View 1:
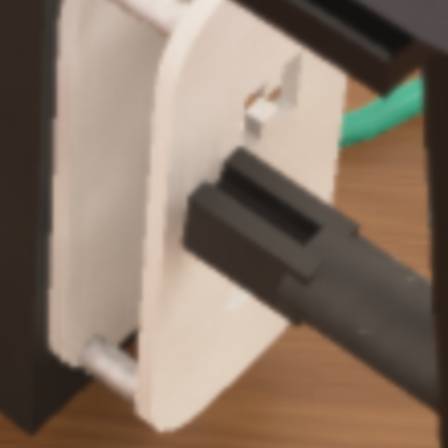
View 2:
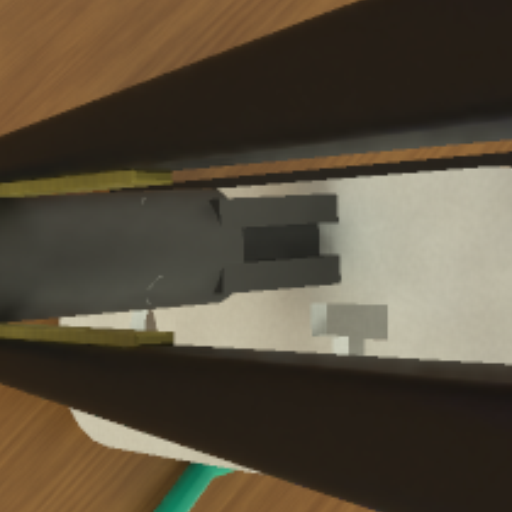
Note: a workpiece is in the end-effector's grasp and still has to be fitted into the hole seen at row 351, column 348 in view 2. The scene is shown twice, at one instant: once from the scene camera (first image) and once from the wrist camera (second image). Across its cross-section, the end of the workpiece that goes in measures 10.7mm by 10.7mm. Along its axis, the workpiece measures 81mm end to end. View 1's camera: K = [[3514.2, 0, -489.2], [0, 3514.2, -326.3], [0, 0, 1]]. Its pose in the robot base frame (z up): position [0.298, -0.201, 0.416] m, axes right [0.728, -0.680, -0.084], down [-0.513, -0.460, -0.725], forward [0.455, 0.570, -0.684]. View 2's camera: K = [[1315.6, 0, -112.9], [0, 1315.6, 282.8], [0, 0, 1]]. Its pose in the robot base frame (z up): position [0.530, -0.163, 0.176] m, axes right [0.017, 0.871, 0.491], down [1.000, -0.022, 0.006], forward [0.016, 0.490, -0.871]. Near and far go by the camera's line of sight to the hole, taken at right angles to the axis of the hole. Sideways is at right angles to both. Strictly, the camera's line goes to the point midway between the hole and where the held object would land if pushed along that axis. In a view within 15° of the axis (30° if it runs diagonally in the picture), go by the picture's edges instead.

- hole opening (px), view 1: [271, 103]
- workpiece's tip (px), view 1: [209, 195]
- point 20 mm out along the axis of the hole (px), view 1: [402, 189]
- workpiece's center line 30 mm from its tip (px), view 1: [412, 332]
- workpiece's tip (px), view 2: [307, 239]
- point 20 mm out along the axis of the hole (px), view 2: [223, 360]
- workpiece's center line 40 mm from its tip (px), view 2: [29, 258]
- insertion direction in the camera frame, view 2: [0.87, -0.02, 0.49]
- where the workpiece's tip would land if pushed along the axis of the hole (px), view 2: [315, 239]
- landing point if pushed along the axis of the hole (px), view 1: [201, 189]
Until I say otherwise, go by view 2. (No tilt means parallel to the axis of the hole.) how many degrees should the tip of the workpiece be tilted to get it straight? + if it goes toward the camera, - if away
-3°
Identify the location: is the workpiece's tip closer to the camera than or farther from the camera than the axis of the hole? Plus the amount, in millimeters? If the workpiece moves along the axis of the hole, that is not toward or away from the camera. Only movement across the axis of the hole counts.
farther, 4.3 mm
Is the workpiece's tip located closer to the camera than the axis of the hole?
no
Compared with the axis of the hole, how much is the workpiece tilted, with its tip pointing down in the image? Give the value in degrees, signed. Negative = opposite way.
-2
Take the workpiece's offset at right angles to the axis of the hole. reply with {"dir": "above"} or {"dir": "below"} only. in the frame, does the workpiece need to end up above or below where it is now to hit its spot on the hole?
{"dir": "below"}
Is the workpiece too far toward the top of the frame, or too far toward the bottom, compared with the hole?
Too far toward the top
